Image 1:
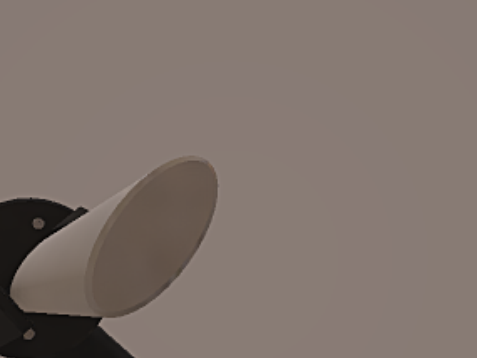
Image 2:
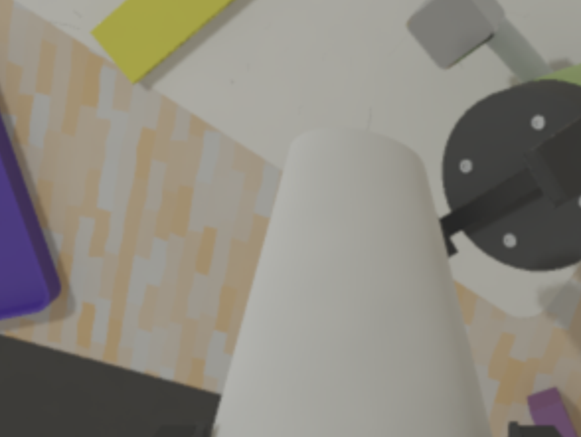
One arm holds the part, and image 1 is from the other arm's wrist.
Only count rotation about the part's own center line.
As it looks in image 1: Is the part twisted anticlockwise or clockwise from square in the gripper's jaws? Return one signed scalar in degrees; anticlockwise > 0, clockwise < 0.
11
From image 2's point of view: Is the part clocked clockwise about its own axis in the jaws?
Yes
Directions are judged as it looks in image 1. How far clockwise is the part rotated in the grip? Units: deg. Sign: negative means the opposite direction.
-11
